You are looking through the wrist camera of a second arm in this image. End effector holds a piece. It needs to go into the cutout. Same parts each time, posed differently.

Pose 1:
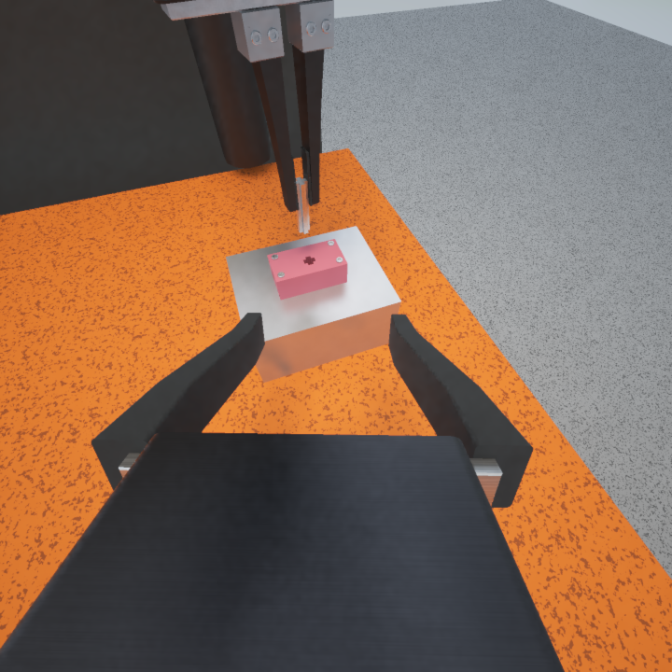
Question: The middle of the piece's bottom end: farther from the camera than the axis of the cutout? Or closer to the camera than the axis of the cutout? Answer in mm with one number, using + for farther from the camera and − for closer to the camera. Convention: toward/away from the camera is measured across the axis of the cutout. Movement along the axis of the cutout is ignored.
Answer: 7
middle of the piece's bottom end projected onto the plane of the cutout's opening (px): (306, 254)
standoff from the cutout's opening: 26 mm

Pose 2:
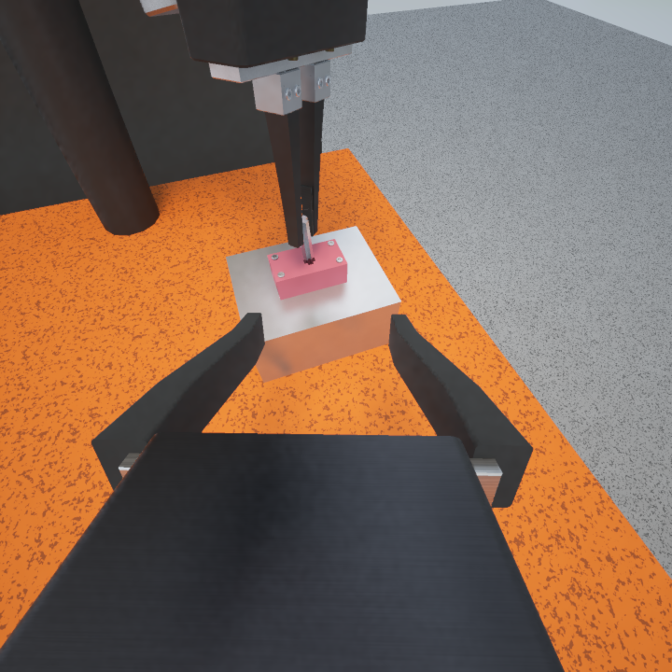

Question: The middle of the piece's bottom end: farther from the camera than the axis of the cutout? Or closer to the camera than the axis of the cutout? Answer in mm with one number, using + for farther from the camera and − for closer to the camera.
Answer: 3
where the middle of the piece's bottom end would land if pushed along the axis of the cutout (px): (308, 257)
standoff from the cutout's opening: 2 mm

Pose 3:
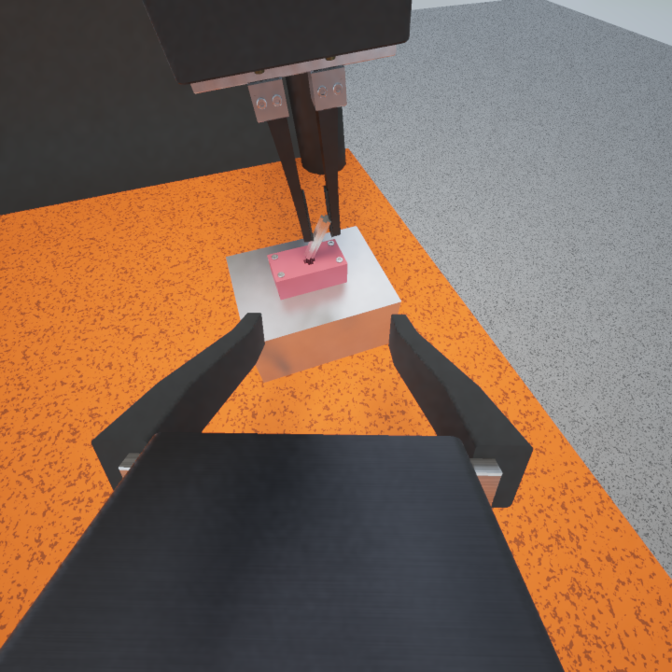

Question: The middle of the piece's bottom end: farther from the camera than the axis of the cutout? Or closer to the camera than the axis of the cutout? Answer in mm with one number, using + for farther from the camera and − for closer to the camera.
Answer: 2
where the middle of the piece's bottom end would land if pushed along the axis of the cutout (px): (309, 258)
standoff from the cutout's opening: 4 mm

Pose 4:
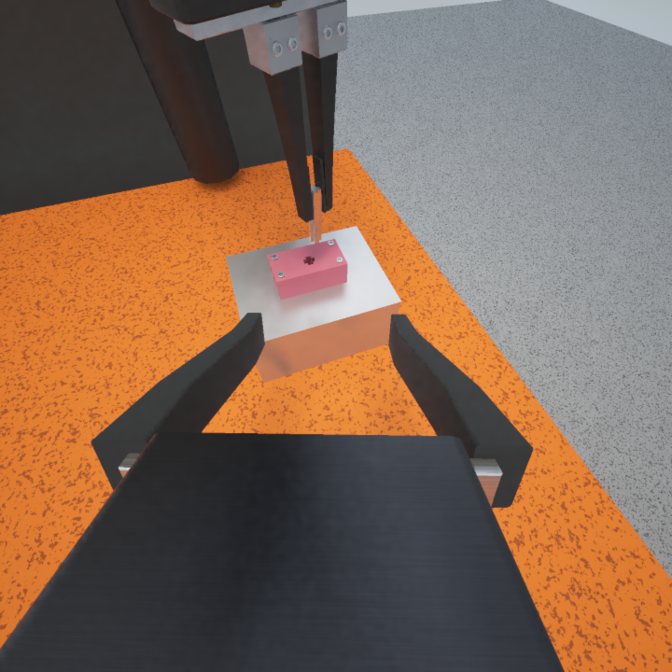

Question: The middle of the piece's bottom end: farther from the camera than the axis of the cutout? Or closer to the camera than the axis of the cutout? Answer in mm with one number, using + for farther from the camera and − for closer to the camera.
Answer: -5
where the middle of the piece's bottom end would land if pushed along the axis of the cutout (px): (317, 264)
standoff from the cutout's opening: 26 mm

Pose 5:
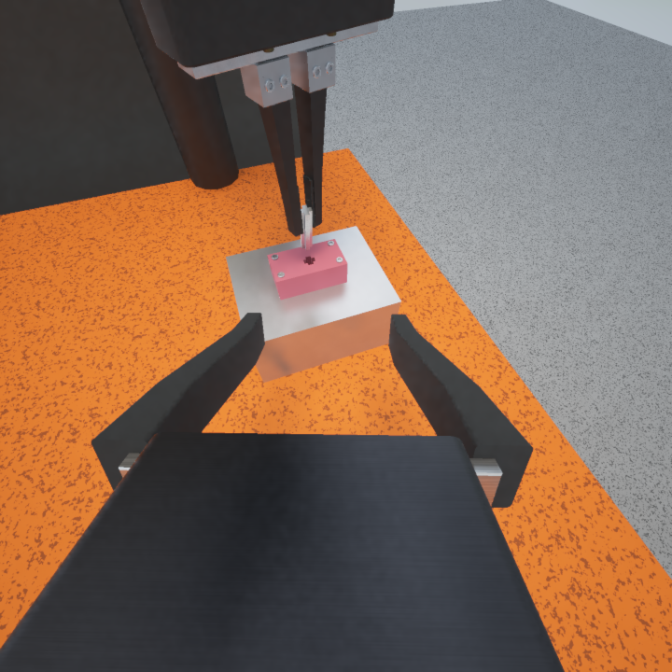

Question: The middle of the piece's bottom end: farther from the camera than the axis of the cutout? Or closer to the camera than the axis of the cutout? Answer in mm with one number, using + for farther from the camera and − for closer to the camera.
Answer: 5
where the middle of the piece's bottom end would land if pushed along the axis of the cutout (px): (307, 256)
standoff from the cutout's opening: 12 mm

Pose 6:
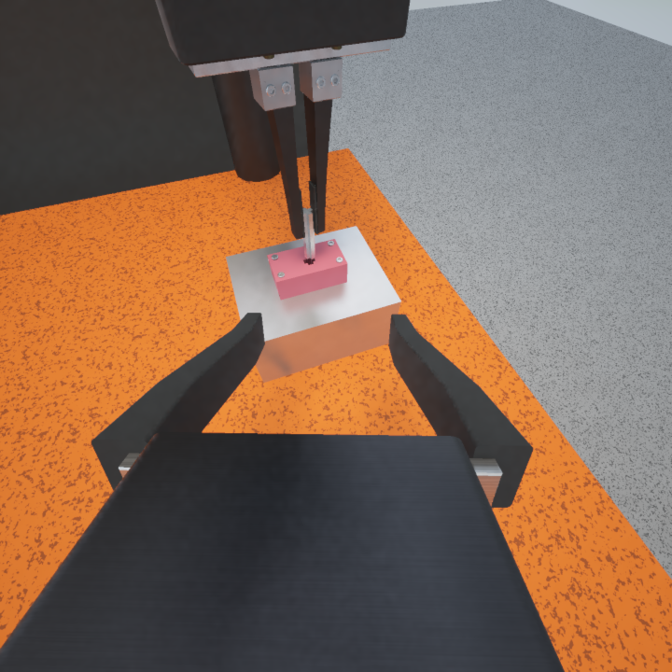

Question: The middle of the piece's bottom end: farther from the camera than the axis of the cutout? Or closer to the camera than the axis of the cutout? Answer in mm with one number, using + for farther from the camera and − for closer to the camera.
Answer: -1
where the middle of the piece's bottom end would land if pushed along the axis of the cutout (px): (310, 261)
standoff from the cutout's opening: 6 mm

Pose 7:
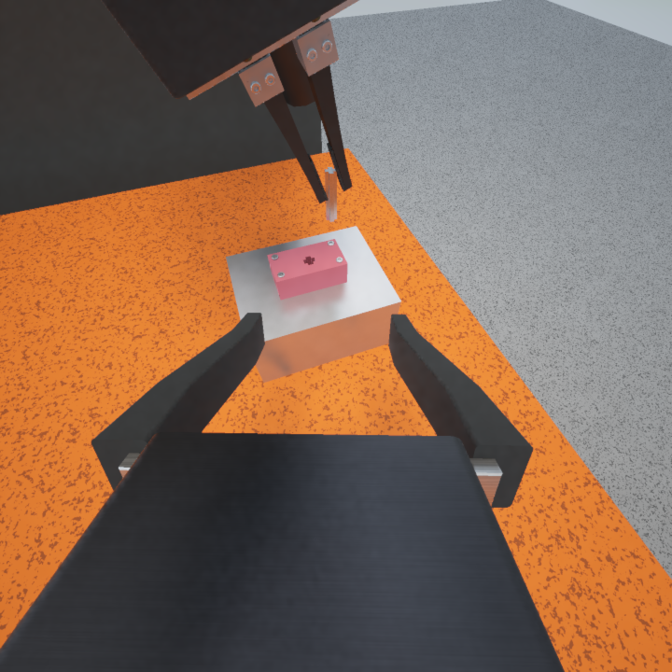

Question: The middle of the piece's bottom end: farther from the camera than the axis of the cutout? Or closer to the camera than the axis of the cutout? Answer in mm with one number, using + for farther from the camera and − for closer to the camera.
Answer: 27
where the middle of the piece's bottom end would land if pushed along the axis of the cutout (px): (331, 238)
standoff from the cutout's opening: 20 mm

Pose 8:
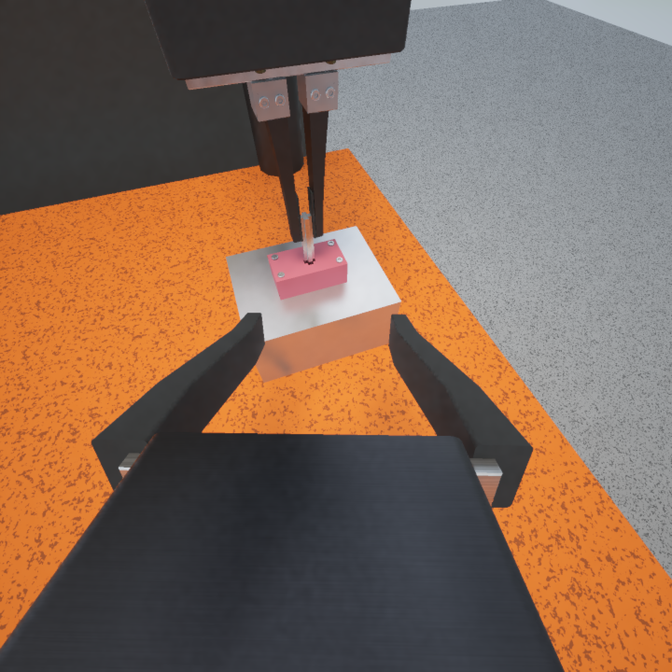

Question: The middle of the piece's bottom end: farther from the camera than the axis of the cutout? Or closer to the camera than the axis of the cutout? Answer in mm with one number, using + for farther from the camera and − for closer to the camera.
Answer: 0
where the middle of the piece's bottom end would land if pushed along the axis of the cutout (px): (309, 260)
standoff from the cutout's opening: 3 mm
